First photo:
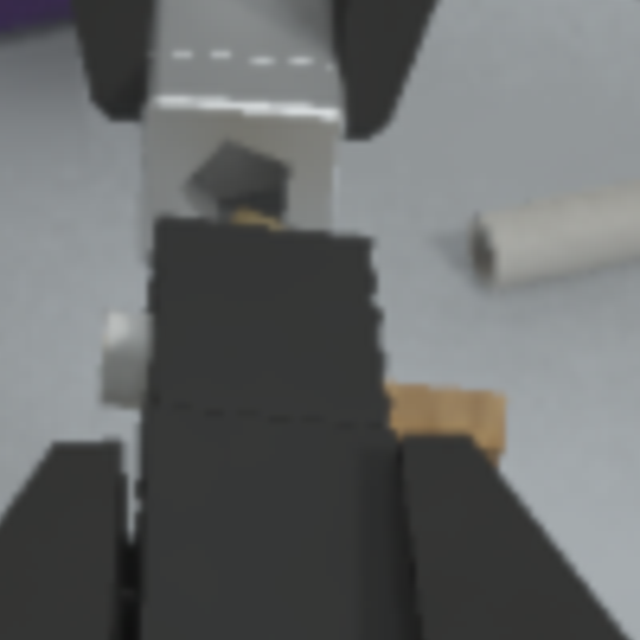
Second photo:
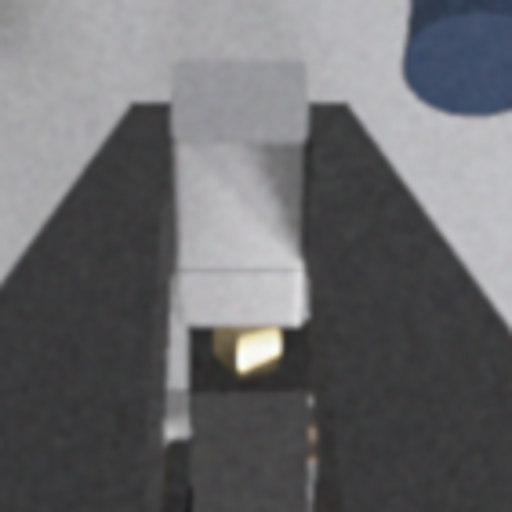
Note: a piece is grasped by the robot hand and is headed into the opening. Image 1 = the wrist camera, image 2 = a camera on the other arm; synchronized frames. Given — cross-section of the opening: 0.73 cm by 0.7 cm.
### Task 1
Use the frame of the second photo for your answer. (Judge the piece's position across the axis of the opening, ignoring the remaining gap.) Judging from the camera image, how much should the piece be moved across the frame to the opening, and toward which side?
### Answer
1 mm toward the left
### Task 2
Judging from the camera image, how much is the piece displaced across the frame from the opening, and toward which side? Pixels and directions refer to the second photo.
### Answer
1 mm toward the right
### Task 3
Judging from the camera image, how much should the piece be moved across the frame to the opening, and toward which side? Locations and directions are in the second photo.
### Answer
1 mm toward the left
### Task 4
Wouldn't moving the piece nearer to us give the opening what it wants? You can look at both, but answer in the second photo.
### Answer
Yes
